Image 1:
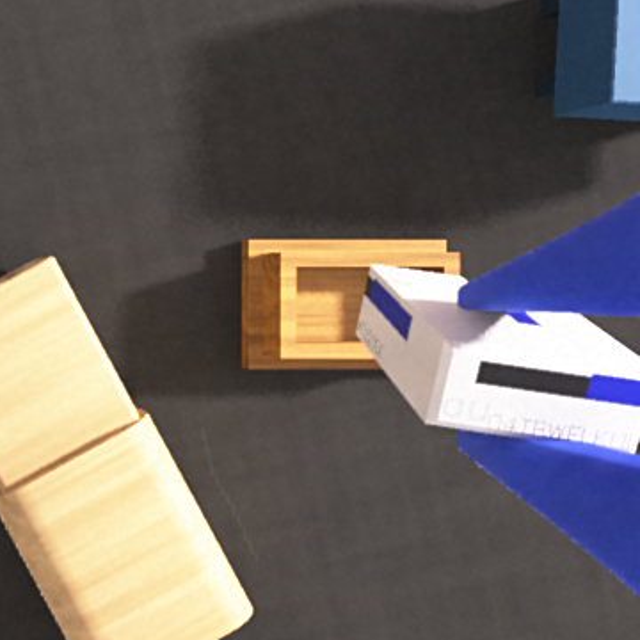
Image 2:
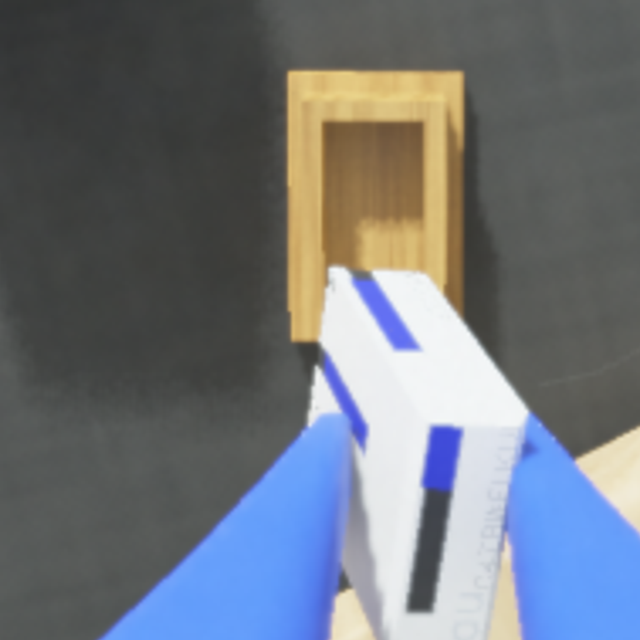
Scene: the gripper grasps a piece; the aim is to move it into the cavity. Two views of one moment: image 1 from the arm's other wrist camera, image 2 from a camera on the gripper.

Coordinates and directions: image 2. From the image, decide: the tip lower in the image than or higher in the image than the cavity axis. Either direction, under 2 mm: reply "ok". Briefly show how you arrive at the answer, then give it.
Tip at x=360, y=371, cavity at x=373, y=221
Gap along the axis ≈ 38.9 mm
Pushed straight in, it lands at x=373, y=284
Its miss has a component of 62.6 px toward the bottom of the picture
Scale that way ≈ 9.42 px/mm
Offset = 62.6 / 9.42 = 6.6 mm
Answer: Lower
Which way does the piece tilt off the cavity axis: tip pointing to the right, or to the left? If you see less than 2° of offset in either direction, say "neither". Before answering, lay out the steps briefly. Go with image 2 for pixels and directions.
Tip at x=360, y=371
30 mm back along its center line: x=449, y=527
If it were straight, that would be at x=346, y=471
The difference has a component of 102.7 px to the right
At about 14.27 px/mm, that's 102.7 / 14.27 = 7.2 mm
Its tail end leans asin(7.2 / 30) = 14° that way, so its tip points to the left
Answer: Left
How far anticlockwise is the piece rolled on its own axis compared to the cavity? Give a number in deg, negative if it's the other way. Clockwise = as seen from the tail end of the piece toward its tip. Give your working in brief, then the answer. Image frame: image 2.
Across its tip, its midline runs from x=323, y=369 to x=398, y=372
Matched to the cavity, that would run from x=323, y=373 to x=398, y=368
So it's rolled about 7° clockwise
Answer: -7
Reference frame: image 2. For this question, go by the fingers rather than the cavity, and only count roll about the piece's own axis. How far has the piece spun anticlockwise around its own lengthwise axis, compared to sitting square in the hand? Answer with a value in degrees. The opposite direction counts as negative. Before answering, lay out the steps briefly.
Across its tip, its midline runs from x=323, y=369 to x=398, y=372
Square in the fingers, that would run from x=323, y=374 to x=398, y=367
So it's rolled about 9° clockwise
Answer: -9
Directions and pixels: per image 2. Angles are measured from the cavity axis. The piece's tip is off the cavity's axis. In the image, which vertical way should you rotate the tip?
Down
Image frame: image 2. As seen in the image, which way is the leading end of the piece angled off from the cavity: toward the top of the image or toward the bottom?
top
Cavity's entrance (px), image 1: x=370, y=304
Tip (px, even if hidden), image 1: x=445, y=309
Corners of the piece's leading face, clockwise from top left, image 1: x=374, y=270, x=530, y=292, x=516, y=348, x=362, y=326
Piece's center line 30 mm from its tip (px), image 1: x=536, y=394
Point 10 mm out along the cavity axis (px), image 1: x=399, y=306
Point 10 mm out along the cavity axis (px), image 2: x=370, y=237
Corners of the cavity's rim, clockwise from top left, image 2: x=321, y=120, x=424, y=120, x=424, y=320, x=323, y=320
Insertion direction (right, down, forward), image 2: [-0.02, -0.19, 0.98]
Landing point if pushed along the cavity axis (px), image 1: x=323, y=304
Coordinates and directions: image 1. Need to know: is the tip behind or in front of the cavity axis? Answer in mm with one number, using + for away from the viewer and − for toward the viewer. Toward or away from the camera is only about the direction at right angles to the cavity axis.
-6.7
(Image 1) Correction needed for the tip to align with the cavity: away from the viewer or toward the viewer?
Away
